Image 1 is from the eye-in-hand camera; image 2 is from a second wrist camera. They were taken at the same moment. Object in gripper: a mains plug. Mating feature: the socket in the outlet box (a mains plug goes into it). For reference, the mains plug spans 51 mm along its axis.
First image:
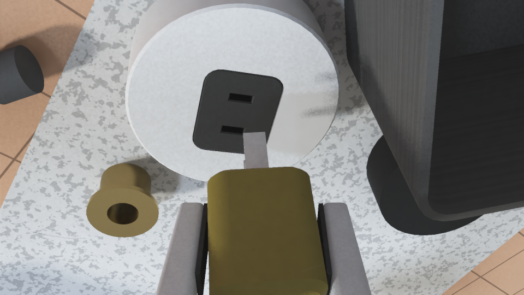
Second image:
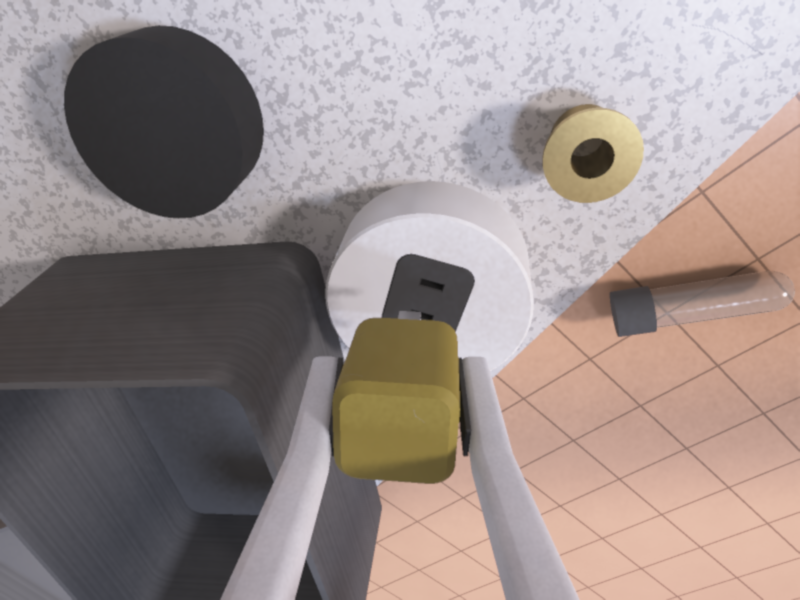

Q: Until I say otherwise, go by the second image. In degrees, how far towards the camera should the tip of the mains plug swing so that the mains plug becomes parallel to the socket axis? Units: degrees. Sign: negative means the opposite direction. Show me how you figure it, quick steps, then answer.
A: Tip at (409, 332)
50 mm back along its center line: (394, 437)
If it were straight, that would be at (384, 468)
The difference has a component of 29.2 px closer to the camera
At about 2.95 px/mm, that's 29.2 / 2.95 = 9.9 mm
Its rear end leans asin(9.9 / 50) = 11° that way, so its tip points farther from the camera
Answer: 11
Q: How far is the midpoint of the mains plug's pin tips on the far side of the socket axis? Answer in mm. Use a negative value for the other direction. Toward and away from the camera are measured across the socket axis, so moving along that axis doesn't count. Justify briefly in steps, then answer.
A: The second image: tip at (409, 332), socket at (426, 300)
The first image: tip at (253, 147), socket at (237, 114)
Let g be the gap along the axis, d the offset away from the second image's camera, and s the offset to the right in the second image
s ≈ -3.5 mm
In the second image it looks 10.1 mm out along the axis: 0.58 g + 0.82 d + 0.01 s = 10.1
In the first image it looks 10.2 mm out along the axis: 0.59 g - 0.79 d - 0.17 s = 10.2
Solving: g = 16.9 mm, d = 0.4 mm
Answer: 0.4
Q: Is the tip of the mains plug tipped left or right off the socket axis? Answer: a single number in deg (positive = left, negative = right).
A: 1
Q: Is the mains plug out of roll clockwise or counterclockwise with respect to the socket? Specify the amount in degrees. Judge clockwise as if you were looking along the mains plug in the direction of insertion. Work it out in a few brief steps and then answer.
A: Across its tip, its midline runs from (399, 331) to (420, 333)
Matched to the socket, that would run from (399, 329) to (419, 335)
So it's rolled about 14° counterclockwise
Answer: 14° counterclockwise
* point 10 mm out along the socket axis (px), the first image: (239, 133)
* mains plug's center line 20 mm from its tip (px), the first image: (258, 203)
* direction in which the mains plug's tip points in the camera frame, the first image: [-0.08, -0.77, 0.63]
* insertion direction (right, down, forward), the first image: [-0.13, -0.63, 0.77]
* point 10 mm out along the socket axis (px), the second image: (423, 319)
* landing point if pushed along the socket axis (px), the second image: (415, 300)
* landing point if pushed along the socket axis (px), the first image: (247, 113)
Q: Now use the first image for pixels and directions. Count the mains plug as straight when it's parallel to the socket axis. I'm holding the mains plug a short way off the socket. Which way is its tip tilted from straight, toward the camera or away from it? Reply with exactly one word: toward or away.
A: toward
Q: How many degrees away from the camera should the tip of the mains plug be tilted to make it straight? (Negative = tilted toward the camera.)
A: 11°
